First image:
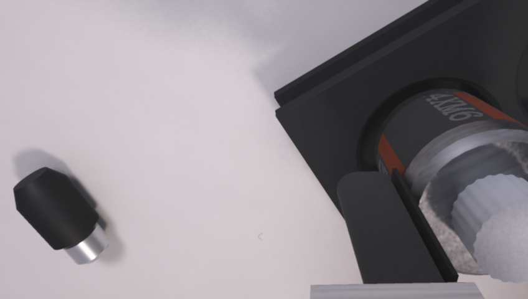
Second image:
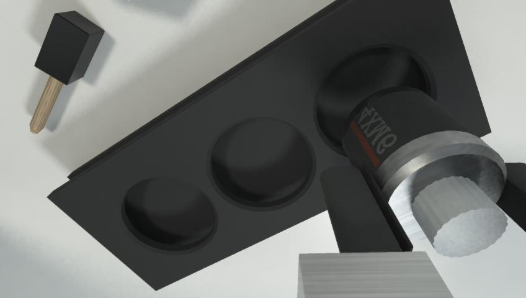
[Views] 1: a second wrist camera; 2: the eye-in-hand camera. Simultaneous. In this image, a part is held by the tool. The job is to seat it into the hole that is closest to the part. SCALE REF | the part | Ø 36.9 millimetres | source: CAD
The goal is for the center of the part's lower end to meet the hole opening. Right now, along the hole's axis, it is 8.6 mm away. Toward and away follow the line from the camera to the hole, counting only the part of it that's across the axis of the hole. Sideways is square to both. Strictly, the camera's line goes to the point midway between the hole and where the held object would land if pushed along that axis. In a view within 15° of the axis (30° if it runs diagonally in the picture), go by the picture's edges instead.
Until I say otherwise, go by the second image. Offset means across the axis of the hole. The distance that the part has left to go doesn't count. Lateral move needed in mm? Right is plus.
-3.2 mm

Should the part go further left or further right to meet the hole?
left

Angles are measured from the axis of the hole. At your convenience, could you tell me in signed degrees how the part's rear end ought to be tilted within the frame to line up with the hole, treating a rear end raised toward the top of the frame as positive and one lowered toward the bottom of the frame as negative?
+6°

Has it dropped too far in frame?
Yes

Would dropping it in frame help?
No
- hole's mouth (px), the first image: (430, 148)
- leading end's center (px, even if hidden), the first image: (433, 145)
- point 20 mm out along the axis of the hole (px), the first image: (454, 179)
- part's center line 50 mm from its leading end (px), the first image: (514, 233)
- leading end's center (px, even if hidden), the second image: (386, 128)
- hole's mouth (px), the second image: (374, 107)
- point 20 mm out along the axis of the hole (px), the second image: (392, 126)
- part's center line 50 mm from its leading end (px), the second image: (461, 224)
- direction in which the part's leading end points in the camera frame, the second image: [-0.07, -0.56, 0.83]
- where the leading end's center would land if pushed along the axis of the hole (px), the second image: (379, 119)
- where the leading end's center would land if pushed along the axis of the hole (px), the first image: (423, 133)
